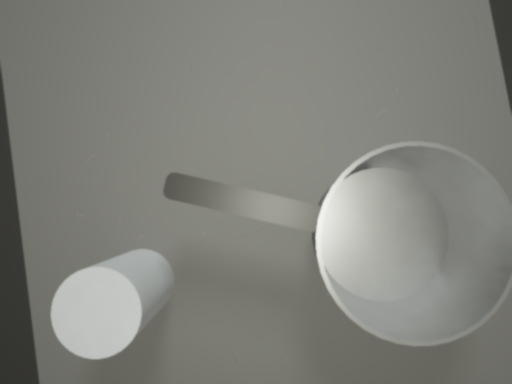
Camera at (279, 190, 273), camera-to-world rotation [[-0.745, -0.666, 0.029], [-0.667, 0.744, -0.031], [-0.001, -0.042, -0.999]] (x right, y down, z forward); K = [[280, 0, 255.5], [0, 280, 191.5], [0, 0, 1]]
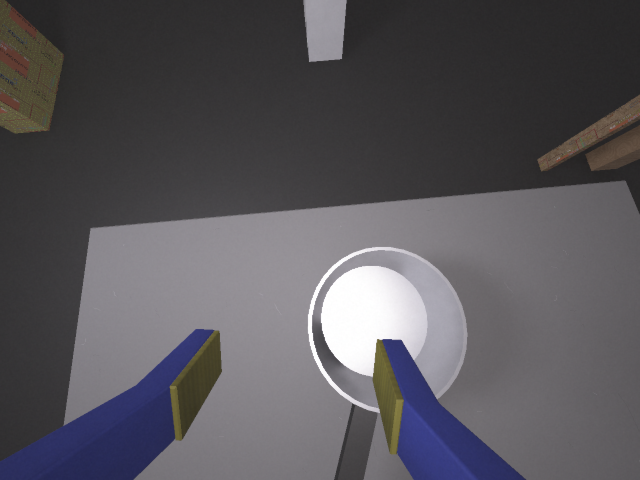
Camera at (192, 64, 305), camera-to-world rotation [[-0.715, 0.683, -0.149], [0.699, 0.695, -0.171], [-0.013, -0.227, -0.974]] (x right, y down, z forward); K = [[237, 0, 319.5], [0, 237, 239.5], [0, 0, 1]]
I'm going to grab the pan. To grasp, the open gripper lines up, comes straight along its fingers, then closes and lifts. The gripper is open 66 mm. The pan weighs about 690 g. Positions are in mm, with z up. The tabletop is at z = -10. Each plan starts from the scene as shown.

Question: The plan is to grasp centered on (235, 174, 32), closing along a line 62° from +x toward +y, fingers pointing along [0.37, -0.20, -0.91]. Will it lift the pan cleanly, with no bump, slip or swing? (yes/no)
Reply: no

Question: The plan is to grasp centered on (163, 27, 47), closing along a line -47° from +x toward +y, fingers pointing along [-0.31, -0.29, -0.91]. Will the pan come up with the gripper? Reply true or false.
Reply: false
